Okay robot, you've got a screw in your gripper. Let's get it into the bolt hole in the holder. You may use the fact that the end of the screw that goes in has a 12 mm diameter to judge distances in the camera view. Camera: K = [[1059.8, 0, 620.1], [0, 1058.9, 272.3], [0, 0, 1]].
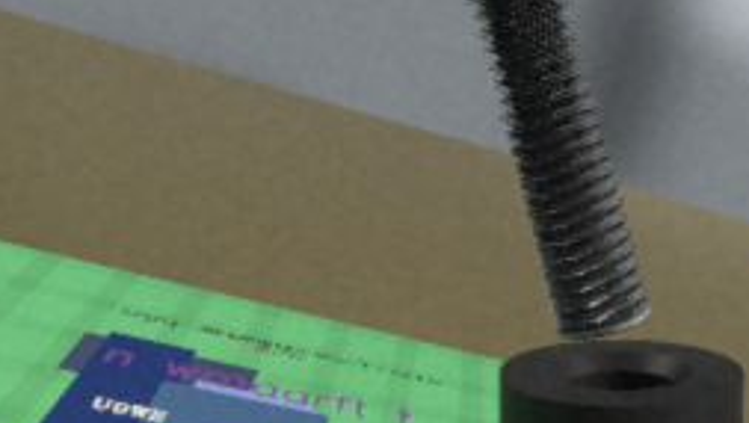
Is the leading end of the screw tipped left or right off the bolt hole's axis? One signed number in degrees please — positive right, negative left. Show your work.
Leading end at (604, 323)
30 mm back along its center line: (539, 76)
If it were straight, that would be at (605, 68)
The difference has a component of 65.4 px left
At about 8.77 px/mm, that's 65.4 / 8.77 = 7.5 mm
Its tail end leans asin(7.5 / 30) = 14° that way, so its leading end points right
Answer: +14

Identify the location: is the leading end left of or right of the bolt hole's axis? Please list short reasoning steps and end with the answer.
Leading end at (604, 323), bolt hole at (621, 369)
Gap along the axis ≈ 5.5 mm
Pushed straight in, it lands at (604, 368)
Its miss has a component of 16.3 px left
Scale that way ≈ 8.32 px/mm
Offset = 16.3 / 8.32 = 2.0 mm
Answer: Left

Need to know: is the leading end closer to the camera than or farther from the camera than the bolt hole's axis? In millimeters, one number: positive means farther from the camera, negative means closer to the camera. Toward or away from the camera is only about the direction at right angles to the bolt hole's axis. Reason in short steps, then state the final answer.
Leading end at (604, 323), bolt hole at (621, 369)
Gap along the axis ≈ 5.5 mm
Pushed straight in, it lands at (604, 368)
Its miss has a component of 1.3 px farther from the camera
Scale that way ≈ 2.23 px/mm
Offset = 1.3 / 2.23 = 0.6 mm
Answer: +0.6

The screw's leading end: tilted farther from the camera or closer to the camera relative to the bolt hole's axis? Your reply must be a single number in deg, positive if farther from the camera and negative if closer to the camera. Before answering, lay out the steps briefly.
If it were straight, the screw would be seen about 77° from end-on
It's seen about 75° from end-on
Its tail end leans 77 - 75 = 2° closer to the camera, so its leading end points farther from the camera
Answer: +2

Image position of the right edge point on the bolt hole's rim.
(676, 369)

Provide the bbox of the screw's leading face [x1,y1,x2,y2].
[558, 307, 651, 341]

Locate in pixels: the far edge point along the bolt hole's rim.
(620, 355)

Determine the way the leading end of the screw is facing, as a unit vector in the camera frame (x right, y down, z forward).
[0.24, 0.95, 0.21]
